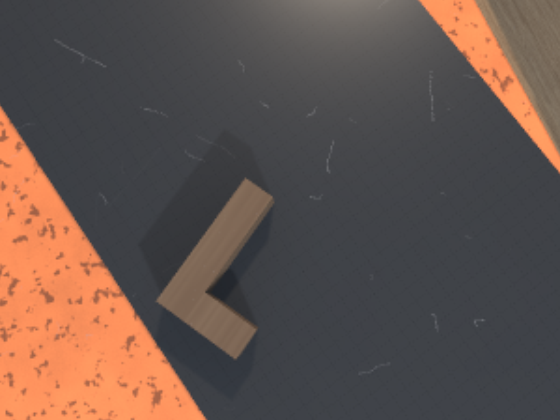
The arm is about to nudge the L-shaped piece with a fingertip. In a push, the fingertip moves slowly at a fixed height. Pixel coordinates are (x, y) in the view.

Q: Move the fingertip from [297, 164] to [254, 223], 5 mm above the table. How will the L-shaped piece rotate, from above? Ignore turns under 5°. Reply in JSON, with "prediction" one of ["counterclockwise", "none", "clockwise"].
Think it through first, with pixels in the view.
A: In the view, it goes mostly down.
The center of mass is at [219, 271].
The push's line passes through the center of mass.
Pushing down, through the center of mass, slides it with almost no turn.
Answer: {"prediction": "none"}
